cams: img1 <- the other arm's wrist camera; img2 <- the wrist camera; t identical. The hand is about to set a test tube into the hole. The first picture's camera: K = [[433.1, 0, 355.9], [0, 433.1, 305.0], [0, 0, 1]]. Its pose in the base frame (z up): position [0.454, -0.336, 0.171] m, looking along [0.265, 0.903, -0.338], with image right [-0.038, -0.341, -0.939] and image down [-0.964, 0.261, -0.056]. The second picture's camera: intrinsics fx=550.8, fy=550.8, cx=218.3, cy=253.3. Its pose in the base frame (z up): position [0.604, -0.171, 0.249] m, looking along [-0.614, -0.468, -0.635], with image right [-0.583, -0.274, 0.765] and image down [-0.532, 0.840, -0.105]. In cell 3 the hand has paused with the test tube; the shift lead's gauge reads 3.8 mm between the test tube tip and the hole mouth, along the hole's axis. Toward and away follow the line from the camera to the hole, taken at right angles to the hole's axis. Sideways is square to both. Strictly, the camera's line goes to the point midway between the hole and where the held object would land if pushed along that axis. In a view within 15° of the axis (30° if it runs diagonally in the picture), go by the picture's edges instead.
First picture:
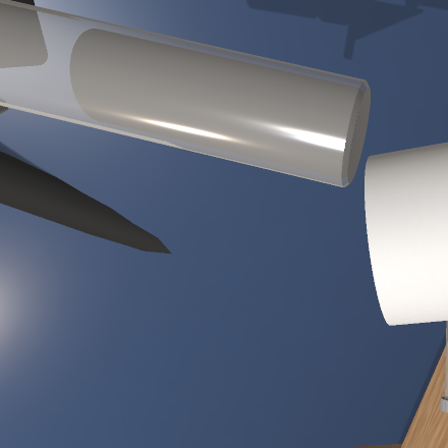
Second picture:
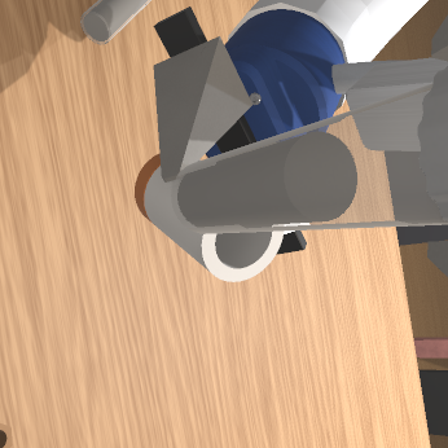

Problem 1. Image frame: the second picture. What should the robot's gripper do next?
Swing the test tube's tail end 16° toward the bottom of the picture and 15° away from the viewer, pivoting on its tip. Move the test tube 3.5 mm toward the bottom of the picture and 25.0 mm away from the viewer. Then guide it straight in.

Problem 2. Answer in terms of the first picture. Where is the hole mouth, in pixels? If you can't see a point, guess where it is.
[382, 242]

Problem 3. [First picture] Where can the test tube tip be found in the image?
[359, 137]

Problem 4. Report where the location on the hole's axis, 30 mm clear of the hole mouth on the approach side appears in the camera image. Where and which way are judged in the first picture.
[242, 261]

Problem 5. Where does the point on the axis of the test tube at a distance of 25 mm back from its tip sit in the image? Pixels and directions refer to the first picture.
[248, 111]

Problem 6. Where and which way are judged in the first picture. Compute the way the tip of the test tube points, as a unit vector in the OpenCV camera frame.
[0.97, 0.25, -0.05]

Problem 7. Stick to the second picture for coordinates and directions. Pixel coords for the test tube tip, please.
[203, 198]

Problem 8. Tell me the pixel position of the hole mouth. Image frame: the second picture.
[244, 237]

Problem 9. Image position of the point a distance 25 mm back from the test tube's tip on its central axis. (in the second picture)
[243, 191]

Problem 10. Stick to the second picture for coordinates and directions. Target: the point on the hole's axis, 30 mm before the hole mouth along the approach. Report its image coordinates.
[297, 273]

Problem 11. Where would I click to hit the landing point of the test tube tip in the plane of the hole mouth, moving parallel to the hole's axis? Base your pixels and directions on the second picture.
[198, 194]

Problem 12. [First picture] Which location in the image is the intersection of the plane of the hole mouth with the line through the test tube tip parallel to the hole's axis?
[376, 133]

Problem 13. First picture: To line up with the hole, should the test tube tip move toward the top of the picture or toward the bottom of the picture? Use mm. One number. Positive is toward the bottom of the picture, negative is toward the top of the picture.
21.4

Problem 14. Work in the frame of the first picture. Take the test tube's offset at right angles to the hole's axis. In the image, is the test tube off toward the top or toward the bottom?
Top
